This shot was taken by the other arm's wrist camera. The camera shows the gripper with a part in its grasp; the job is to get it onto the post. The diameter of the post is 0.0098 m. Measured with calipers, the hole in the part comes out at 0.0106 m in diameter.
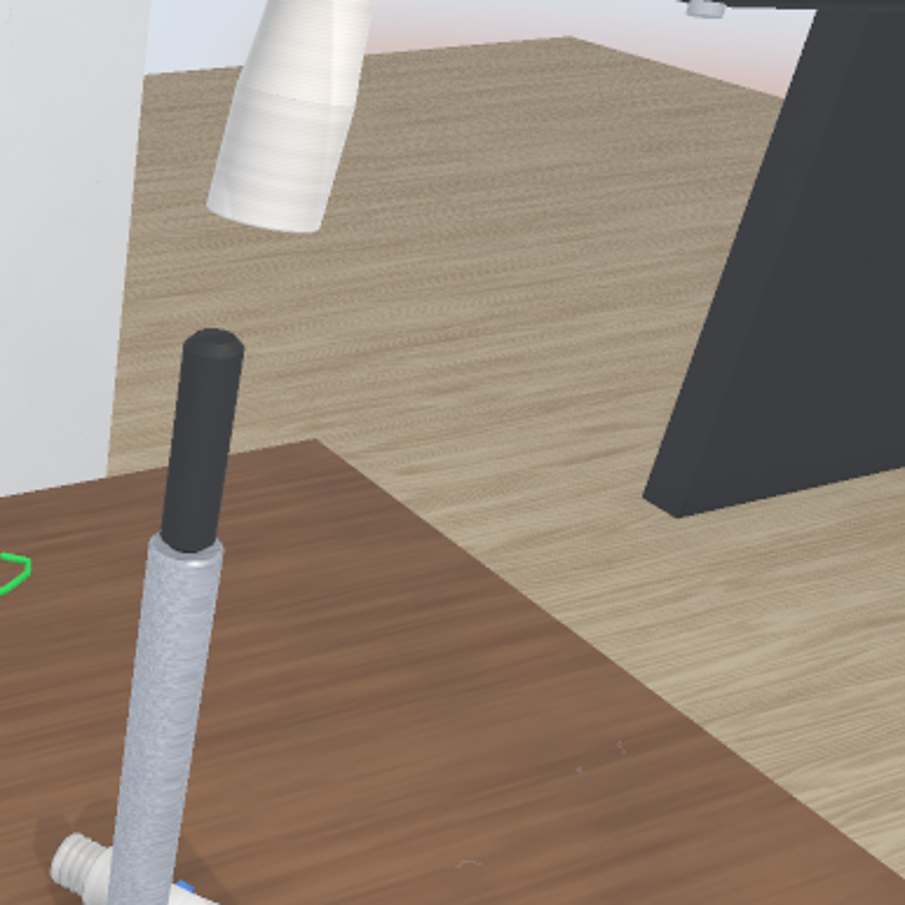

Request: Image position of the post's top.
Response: [215, 336]

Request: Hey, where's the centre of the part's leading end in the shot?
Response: [262, 217]

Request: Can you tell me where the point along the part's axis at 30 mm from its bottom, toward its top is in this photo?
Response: [315, 20]

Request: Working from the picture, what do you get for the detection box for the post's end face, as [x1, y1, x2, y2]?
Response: [194, 328, 236, 344]

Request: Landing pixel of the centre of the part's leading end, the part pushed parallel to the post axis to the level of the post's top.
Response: [250, 293]

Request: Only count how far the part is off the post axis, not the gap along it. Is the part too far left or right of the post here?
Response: right

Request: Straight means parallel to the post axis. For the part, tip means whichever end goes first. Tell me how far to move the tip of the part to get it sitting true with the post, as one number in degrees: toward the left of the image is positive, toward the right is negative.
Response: -7°

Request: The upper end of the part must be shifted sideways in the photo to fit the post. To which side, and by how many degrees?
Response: Left, 7°

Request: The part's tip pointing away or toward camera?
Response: toward

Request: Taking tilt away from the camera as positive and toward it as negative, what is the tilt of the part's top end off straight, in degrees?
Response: +8°

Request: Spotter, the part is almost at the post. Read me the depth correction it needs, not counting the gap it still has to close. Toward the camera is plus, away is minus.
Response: +20.3 mm

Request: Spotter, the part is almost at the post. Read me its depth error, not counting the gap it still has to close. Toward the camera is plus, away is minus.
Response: -20.3 mm

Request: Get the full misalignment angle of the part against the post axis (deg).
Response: 10°
